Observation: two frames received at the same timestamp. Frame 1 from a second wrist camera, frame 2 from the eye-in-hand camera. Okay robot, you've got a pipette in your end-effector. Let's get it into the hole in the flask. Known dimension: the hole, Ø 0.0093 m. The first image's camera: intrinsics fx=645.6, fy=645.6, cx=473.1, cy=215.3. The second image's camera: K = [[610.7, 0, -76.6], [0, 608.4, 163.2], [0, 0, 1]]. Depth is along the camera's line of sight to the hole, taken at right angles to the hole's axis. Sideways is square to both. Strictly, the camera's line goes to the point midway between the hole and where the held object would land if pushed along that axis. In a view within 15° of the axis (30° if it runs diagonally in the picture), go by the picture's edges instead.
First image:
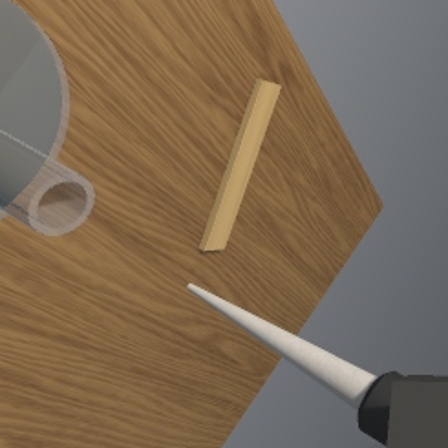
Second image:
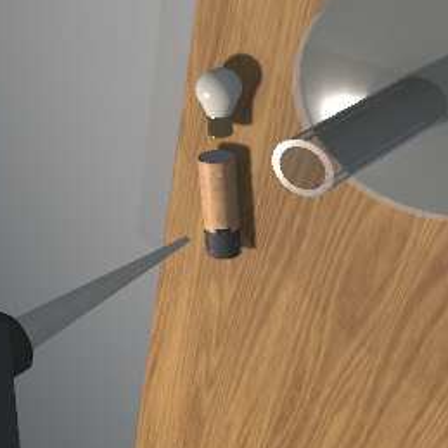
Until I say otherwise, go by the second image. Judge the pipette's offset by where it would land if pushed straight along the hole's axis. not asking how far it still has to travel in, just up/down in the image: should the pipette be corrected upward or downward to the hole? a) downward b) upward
b
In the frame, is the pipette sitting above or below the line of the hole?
Below
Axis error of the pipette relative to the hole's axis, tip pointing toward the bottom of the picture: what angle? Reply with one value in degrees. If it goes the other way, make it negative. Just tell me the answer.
0.0
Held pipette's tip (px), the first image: (189, 286)
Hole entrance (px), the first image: (62, 205)
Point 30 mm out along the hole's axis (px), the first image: (181, 276)
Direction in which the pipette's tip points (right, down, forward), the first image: [-0.86, -0.40, 0.31]
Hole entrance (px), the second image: (301, 168)
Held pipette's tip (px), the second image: (187, 239)
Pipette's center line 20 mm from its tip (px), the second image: (102, 288)
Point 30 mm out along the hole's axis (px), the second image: (194, 229)
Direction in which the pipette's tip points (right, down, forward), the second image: [0.86, -0.37, 0.35]
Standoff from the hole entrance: 32.6 mm
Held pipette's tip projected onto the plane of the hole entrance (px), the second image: (305, 171)
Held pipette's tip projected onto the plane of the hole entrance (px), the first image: (58, 207)
